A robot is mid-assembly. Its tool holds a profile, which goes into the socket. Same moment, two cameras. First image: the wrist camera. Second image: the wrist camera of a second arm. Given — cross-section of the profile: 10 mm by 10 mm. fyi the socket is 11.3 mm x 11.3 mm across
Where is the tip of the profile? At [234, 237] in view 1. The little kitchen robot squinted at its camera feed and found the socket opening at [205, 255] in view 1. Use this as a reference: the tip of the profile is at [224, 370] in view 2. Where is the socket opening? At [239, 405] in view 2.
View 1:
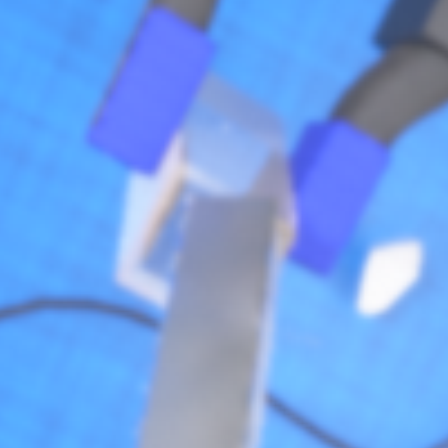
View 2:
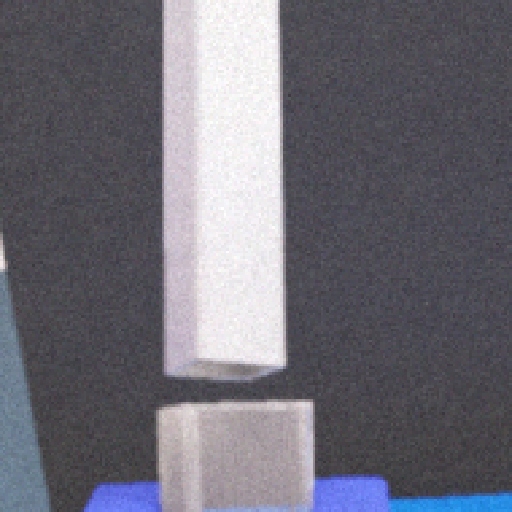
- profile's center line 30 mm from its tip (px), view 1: [207, 401]
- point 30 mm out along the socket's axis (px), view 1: [202, 374]
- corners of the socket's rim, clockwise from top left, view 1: [186, 187], [273, 237], [224, 318], [139, 272]
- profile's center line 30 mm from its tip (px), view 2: [221, 104]
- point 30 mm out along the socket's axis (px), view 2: [230, 135]
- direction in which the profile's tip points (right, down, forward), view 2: [0.03, 0.99, -0.12]
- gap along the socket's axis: 4.1 mm
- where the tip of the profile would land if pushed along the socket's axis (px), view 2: [225, 407]
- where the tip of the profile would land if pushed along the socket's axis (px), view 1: [233, 223]
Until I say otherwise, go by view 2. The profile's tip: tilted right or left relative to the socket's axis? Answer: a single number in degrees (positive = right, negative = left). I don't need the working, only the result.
-1
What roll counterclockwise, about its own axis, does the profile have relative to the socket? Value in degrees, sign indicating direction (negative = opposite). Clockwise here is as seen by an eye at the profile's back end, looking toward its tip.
31
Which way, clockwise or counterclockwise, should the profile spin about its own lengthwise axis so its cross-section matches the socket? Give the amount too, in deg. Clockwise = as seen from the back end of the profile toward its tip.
clockwise, 31°
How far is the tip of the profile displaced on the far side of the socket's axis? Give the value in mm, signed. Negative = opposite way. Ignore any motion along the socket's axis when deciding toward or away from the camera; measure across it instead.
-4.6
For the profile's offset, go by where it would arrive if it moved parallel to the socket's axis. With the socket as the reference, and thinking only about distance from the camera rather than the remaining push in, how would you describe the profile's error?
Closer to the camera than the target
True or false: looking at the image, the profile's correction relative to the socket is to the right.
True
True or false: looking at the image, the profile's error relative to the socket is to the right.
False
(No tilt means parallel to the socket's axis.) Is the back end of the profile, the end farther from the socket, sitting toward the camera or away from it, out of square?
Away from it
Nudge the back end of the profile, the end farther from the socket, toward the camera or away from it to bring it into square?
Toward the camera
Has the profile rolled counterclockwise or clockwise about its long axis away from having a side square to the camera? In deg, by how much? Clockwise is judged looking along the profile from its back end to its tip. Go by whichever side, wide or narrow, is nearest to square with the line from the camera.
counterclockwise, 24°
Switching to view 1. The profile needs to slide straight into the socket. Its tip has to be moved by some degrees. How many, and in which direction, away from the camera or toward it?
9 degrees, away from the camera.
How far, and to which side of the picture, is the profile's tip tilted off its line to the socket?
5° to the right
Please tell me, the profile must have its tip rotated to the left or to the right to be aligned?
To the left.
